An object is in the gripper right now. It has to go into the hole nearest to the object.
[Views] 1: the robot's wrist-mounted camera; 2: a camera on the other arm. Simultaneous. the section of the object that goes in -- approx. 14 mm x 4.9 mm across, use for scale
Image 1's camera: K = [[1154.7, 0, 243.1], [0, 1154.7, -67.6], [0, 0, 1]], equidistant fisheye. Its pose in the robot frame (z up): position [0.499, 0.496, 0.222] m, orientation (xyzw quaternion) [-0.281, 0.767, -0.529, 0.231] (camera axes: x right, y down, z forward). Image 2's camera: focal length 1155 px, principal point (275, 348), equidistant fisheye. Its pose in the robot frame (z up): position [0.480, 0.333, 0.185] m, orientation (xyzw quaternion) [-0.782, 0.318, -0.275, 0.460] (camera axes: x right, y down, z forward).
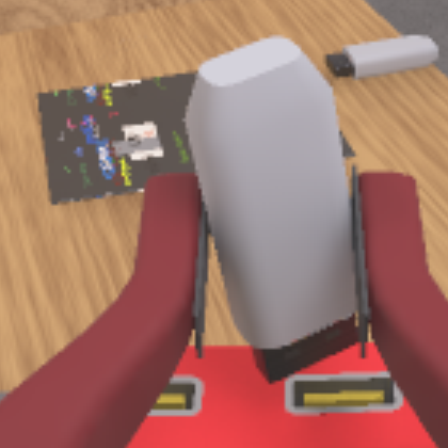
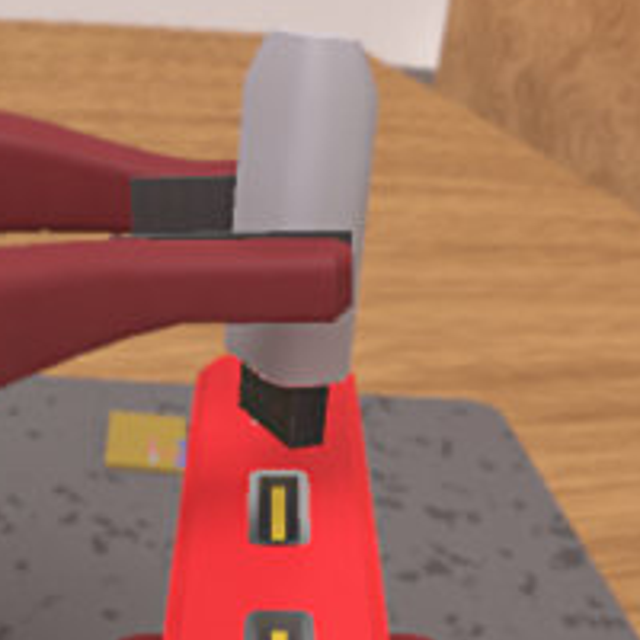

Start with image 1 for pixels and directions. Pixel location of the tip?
(308, 354)
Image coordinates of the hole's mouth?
(343, 393)
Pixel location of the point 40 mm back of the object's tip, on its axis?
(259, 110)
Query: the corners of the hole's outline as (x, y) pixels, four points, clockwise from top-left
(292, 381), (392, 377), (395, 404), (293, 408)
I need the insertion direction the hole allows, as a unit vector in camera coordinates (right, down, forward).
[0.05, 0.89, 0.46]
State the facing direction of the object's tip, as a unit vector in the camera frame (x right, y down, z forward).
[0.17, 0.91, 0.38]
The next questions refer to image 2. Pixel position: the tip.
(279, 425)
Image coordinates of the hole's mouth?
(278, 506)
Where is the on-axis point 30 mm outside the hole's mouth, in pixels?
(278, 276)
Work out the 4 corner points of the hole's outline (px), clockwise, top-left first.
(258, 475), (298, 475), (300, 540), (256, 540)
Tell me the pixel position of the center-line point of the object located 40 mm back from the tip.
(309, 93)
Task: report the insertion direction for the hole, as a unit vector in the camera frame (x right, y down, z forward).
[0.00, 0.90, 0.44]
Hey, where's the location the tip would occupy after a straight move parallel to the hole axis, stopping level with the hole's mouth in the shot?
(278, 485)
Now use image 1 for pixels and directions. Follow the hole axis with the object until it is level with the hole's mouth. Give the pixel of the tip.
(309, 393)
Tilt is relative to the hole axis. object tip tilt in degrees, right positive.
7.2
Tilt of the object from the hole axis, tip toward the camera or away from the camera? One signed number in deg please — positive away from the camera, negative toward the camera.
-4.7
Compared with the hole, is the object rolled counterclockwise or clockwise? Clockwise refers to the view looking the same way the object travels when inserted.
counterclockwise
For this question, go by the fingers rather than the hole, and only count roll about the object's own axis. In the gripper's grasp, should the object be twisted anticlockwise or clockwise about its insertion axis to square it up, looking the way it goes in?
Clockwise
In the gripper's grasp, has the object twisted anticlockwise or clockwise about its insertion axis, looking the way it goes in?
Anticlockwise
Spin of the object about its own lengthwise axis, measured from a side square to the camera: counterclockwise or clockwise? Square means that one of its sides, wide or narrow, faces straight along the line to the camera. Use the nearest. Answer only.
counterclockwise
